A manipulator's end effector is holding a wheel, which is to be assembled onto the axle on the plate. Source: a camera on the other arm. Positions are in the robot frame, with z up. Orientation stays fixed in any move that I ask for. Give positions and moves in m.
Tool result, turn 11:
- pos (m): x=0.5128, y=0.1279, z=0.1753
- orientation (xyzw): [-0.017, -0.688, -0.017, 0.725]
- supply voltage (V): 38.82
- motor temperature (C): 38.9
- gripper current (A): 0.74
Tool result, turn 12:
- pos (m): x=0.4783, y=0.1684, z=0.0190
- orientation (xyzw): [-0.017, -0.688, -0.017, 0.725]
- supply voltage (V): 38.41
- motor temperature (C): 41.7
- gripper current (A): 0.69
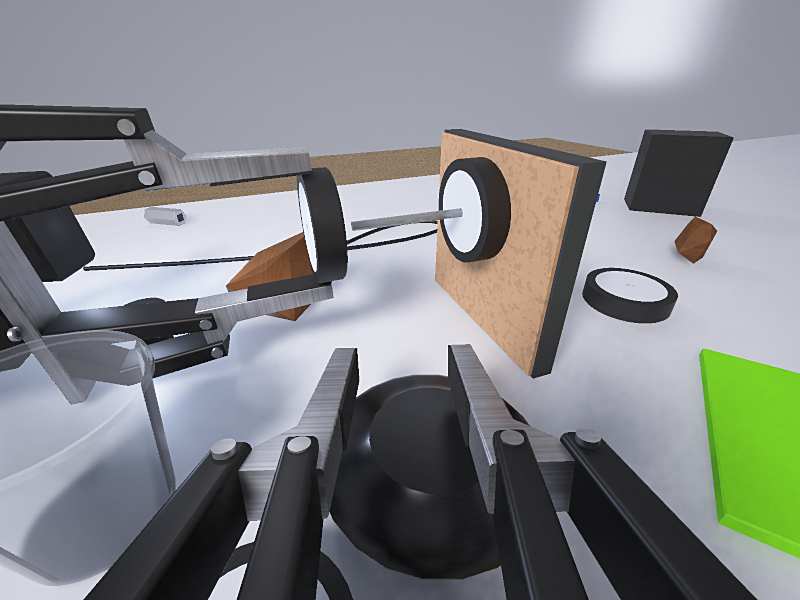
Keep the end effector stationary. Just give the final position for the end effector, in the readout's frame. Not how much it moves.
x=0.4783, y=0.1684, z=0.0190
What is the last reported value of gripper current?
0.69 A
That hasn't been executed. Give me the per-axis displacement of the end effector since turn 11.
x=-0.0345, y=0.0405, z=-0.1563
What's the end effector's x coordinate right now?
0.4783 m
